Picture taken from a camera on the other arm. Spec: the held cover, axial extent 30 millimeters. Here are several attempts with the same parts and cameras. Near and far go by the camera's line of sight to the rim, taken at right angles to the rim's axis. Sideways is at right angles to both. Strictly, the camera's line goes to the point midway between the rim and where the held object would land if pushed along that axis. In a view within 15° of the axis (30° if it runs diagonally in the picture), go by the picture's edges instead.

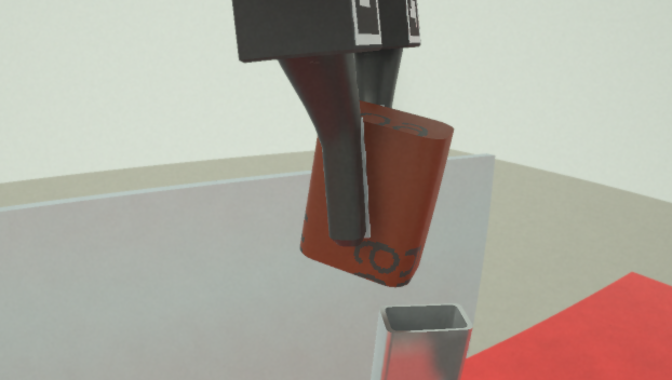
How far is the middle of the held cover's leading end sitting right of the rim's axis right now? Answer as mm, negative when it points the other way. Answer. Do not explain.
-14.8
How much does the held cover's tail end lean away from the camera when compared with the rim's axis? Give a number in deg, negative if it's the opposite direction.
-2
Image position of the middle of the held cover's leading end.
x=360, y=256
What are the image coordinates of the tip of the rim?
x=425, y=317
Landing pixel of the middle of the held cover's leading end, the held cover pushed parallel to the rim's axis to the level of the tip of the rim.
x=357, y=293
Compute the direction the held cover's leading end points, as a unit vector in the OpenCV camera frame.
[-0.12, 0.90, 0.43]
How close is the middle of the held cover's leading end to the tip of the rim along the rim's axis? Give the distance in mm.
8.7 mm

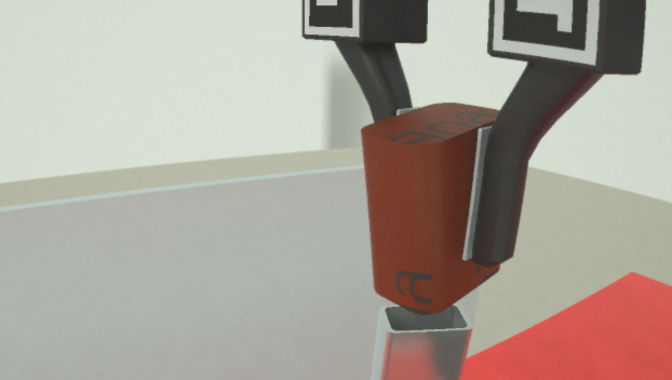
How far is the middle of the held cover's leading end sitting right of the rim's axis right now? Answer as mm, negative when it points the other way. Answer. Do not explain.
1.3
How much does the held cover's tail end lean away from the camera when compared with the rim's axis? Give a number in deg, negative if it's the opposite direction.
-6
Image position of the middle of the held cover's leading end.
x=438, y=276
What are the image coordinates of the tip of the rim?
x=425, y=317
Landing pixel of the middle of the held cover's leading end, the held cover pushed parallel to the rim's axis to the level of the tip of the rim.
x=431, y=324
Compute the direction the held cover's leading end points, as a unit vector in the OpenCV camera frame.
[0.15, 0.90, 0.40]
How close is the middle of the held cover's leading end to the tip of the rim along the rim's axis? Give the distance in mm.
10.7 mm

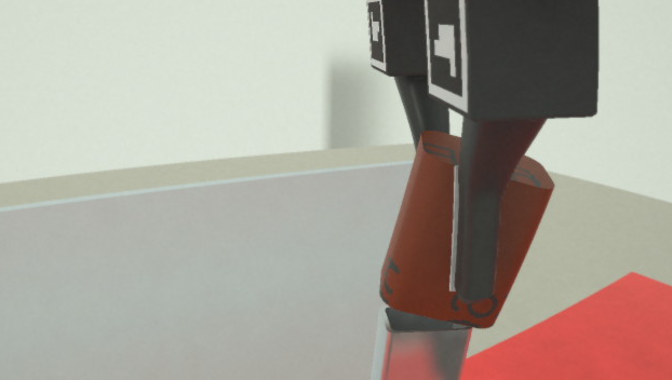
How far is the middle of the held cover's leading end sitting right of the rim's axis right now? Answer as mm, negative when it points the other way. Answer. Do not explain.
1.6
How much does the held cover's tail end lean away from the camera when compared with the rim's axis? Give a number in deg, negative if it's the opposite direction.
-5
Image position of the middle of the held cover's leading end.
x=437, y=295
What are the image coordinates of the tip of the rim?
x=425, y=317
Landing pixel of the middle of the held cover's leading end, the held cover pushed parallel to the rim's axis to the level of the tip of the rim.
x=433, y=317
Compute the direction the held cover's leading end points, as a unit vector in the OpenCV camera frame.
[-0.15, 0.86, 0.48]
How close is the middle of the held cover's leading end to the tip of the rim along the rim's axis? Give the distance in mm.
4.9 mm

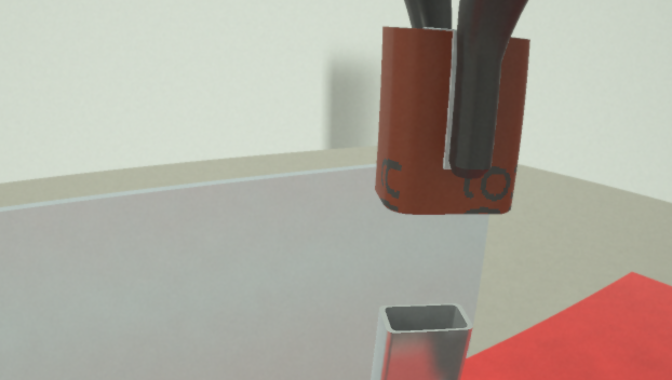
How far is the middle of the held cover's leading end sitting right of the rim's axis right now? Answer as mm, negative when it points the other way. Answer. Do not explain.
0.0
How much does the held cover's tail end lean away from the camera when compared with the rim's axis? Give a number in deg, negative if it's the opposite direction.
0
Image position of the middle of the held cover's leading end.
x=442, y=199
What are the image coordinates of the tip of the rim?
x=425, y=317
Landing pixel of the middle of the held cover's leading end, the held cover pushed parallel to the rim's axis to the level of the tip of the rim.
x=425, y=317
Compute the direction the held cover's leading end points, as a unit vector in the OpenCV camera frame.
[0.00, 0.93, 0.36]
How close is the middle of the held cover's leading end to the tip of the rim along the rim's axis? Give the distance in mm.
25.0 mm

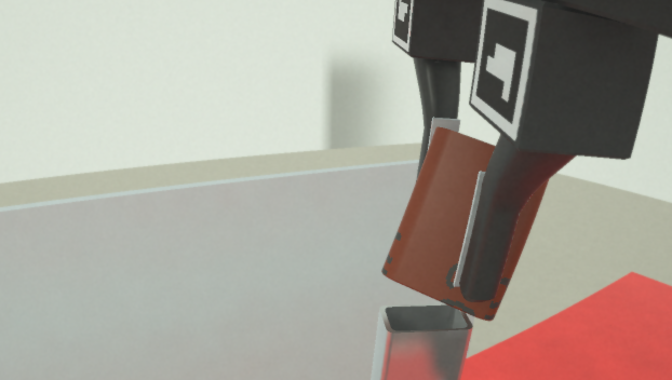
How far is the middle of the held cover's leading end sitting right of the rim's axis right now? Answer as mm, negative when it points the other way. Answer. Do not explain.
1.9
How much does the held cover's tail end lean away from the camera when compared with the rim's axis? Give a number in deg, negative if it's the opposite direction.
20
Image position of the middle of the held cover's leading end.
x=439, y=294
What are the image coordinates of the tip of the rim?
x=425, y=317
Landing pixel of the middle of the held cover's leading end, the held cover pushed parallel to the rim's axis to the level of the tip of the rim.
x=435, y=316
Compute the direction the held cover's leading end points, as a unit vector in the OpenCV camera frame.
[-0.34, 0.93, 0.13]
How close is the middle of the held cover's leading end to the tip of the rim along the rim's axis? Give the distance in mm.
5.3 mm

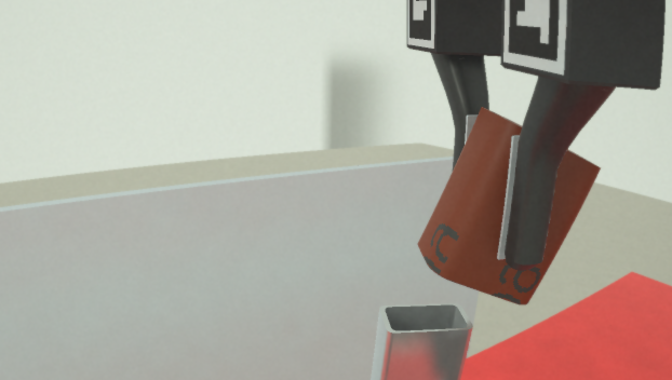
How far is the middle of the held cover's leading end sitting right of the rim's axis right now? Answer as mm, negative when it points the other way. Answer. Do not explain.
7.9
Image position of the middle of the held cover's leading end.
x=472, y=273
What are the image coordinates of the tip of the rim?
x=425, y=317
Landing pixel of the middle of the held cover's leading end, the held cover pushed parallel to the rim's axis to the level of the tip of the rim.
x=465, y=314
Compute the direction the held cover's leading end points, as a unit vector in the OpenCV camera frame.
[-0.34, 0.87, 0.35]
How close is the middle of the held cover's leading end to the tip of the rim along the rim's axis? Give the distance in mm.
9.4 mm

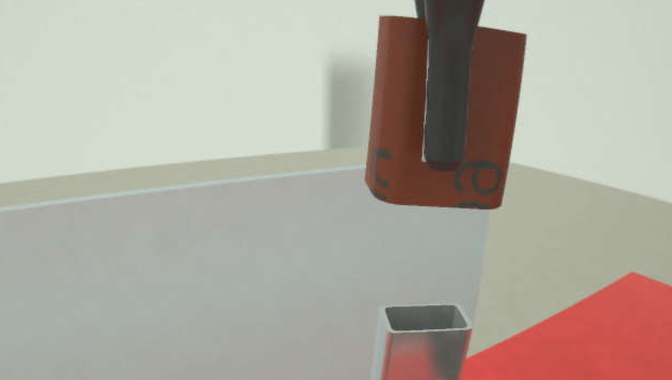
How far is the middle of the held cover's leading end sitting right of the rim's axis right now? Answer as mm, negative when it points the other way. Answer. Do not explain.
-1.9
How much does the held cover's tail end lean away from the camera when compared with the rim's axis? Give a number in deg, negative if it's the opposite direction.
1
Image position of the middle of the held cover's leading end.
x=432, y=192
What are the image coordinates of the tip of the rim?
x=425, y=317
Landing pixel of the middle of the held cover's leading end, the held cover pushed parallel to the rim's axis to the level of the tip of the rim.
x=416, y=318
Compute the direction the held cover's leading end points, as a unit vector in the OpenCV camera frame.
[-0.05, 0.93, 0.36]
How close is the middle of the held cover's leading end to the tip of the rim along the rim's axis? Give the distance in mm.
26.3 mm

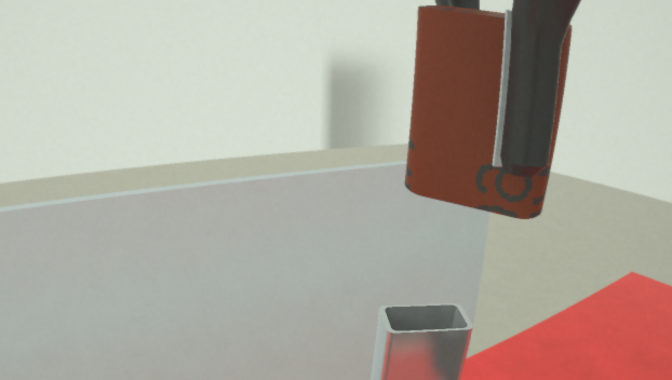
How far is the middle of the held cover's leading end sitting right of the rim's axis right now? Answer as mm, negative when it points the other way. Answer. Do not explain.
5.8
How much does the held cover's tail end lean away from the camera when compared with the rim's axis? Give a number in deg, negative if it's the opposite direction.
-5
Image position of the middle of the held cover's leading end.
x=476, y=190
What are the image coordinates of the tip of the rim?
x=425, y=317
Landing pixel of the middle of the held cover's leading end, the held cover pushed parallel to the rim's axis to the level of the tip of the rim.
x=452, y=330
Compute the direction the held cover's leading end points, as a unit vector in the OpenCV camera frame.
[0.00, 0.90, 0.44]
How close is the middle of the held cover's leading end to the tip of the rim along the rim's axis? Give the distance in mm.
28.5 mm
